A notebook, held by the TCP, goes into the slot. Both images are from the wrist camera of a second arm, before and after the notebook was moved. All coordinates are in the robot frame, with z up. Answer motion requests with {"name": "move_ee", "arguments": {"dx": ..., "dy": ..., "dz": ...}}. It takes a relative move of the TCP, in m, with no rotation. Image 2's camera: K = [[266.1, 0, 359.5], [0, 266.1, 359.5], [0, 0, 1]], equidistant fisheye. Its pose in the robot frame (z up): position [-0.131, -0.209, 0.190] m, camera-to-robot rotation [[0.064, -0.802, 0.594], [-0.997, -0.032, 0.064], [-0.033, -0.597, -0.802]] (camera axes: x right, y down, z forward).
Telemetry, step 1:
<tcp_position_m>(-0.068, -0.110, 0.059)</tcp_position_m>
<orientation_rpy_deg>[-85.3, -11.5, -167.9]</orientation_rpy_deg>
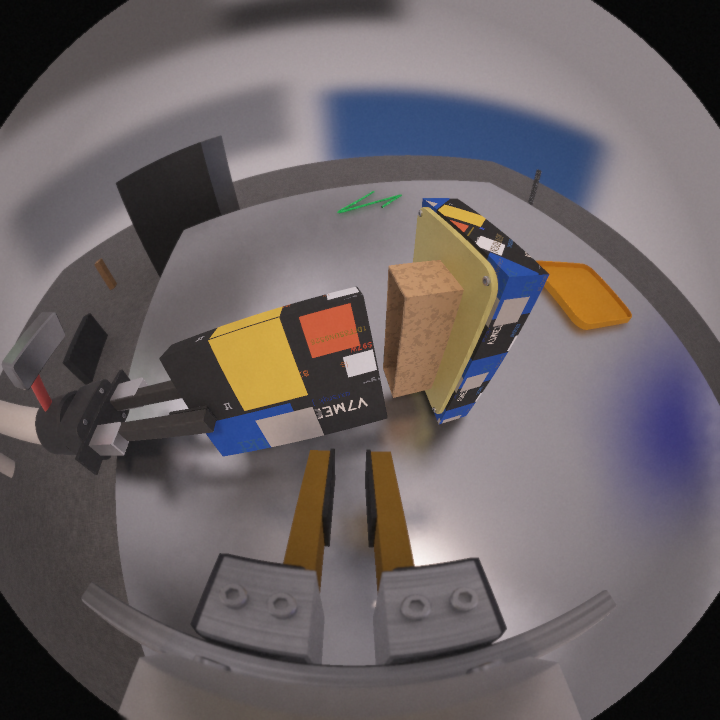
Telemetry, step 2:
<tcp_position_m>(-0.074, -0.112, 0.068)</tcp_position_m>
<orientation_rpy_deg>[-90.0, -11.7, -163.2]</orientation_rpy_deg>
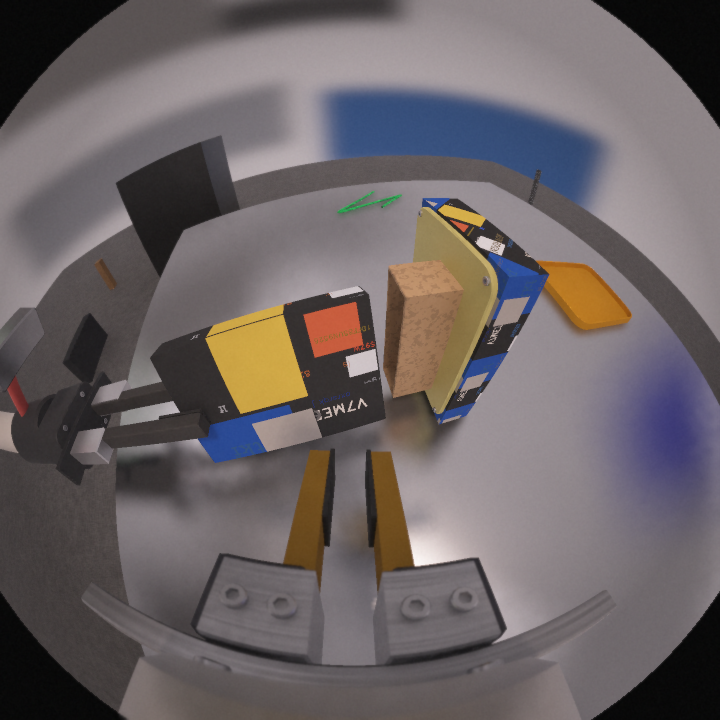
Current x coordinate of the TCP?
-0.074 m
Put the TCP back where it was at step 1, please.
{"name": "move_ee", "arguments": {"dx": 0.006, "dy": 0.002, "dz": -0.009}}
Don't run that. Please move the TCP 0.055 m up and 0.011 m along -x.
{"name": "move_ee", "arguments": {"dx": -0.011, "dy": 0.000, "dz": 0.055}}
